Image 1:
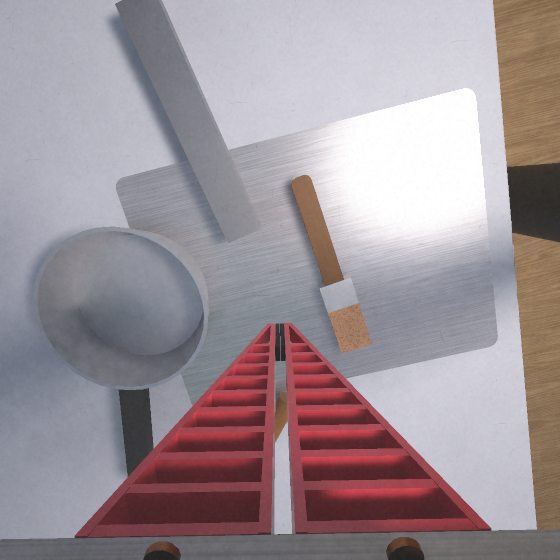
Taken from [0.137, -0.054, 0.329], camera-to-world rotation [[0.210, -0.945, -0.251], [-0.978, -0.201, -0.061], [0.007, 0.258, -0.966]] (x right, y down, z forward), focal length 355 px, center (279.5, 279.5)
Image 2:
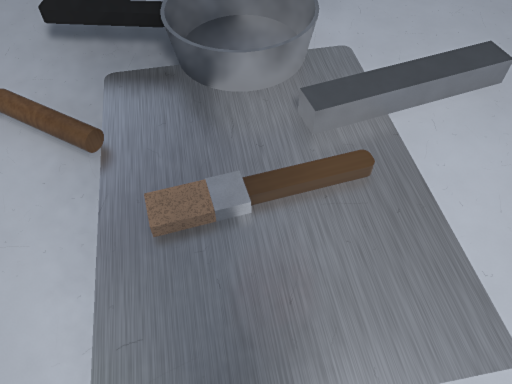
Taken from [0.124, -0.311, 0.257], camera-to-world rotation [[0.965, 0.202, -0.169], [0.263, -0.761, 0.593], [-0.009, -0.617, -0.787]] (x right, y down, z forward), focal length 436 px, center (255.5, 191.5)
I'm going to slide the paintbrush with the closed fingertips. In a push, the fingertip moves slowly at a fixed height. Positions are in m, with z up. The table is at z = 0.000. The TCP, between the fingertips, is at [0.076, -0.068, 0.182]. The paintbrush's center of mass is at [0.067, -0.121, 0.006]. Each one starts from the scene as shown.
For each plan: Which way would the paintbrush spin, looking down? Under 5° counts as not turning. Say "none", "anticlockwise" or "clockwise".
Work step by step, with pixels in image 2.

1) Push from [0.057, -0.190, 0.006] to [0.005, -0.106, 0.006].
Center of mass: [251, 190]
Path: [208, 267] to [180, 158]
Looking along the push, its line passes 0.045 m left of the center of mass.
Pushing on the left turns it clockwise.
Answer: clockwise

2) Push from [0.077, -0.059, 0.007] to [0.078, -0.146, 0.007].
Center of mass: [251, 190]
Path: [284, 133] to [257, 219]
Looking along the push, its line passes 0.011 m left of the center of mass.
Pushing on the left turns it clockwise.
Answer: clockwise

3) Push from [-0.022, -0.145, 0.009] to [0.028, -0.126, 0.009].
Center of mass: [251, 190]
Path: [126, 187] to [199, 181]
Looking along the push, its line passes 0.010 m left of the center of mass.
The fingertip meets that side 79° from head-on, so it slides along it, and the force ends up near the center of mass.
Answer: none

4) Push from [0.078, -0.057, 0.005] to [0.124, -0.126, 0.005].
Center of mass: [251, 190]
Path: [286, 133] to [327, 212]
Looking along the push, its line passes 0.045 m left of the center of mass.
Pushing on the left turns it clockwise.
Answer: clockwise

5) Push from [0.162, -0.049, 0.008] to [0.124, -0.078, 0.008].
Center of mass: [251, 190]
Path: [392, 143] to [339, 160]
The line of the push goes through the center of mass.
That leaves almost no lever to turn it.
Answer: none
